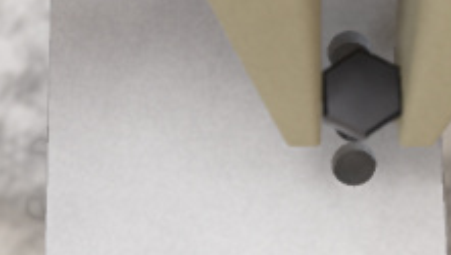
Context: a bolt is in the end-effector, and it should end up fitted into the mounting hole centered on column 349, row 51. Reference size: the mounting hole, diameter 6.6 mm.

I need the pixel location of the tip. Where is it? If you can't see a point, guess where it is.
[354, 122]

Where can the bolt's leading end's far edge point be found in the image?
[349, 103]

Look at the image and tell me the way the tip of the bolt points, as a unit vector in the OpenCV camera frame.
[0.05, 0.08, 1.00]

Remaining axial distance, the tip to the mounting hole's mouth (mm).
2.2 mm

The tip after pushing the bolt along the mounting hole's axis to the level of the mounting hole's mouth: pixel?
[355, 126]

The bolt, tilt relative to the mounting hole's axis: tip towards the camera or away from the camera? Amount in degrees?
Away, 7°

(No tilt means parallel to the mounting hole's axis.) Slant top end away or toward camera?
away

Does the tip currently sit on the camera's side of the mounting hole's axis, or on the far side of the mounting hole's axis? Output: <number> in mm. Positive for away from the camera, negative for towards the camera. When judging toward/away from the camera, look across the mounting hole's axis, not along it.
-11.3
